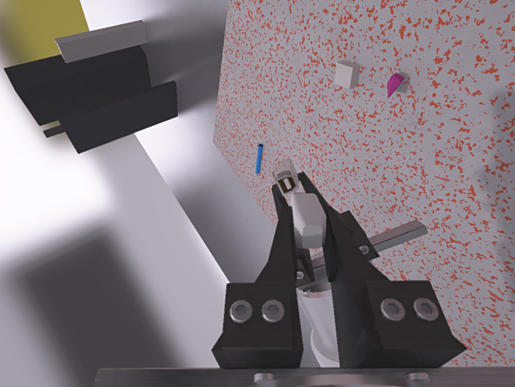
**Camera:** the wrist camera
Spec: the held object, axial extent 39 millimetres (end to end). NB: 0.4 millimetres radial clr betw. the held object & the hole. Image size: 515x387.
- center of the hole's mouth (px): (287, 184)
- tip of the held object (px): (300, 200)
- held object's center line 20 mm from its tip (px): (305, 216)
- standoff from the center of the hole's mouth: 28 mm
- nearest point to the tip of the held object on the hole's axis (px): (291, 204)
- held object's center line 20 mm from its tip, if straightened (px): (306, 218)
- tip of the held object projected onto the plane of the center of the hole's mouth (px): (295, 180)
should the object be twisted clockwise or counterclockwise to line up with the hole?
counterclockwise
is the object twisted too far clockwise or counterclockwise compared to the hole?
clockwise
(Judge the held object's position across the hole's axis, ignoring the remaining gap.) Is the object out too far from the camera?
No
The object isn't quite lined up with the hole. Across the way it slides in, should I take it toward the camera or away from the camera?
away
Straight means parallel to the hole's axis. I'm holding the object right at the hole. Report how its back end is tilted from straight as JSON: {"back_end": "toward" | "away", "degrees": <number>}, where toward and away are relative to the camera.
{"back_end": "toward", "degrees": 3}
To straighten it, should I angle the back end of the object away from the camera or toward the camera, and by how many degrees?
Away from the camera, 3 degrees
